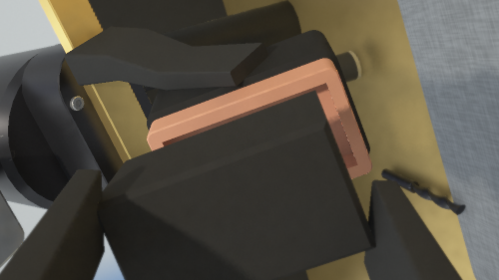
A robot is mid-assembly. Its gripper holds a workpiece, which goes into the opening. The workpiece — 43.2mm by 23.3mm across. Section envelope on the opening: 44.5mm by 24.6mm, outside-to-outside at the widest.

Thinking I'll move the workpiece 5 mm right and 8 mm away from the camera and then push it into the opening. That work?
Not yet. Tilt the workpiece's rear end 3° right and 10° away from the camera, pivoting on its leading end. Then make that move, and guide it straight in.

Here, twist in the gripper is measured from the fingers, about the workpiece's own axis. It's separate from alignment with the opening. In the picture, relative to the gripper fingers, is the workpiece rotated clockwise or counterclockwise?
It's rotated counterclockwise.

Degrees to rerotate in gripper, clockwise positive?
+24°
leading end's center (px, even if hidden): [239, 174]
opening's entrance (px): [260, 153]
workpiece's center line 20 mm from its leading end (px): [232, 219]
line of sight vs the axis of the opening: 30°
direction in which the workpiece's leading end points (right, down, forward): [0.09, -0.11, 0.99]
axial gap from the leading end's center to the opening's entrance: 22 mm
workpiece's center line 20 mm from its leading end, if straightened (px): [240, 237]
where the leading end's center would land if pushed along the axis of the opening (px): [239, 127]
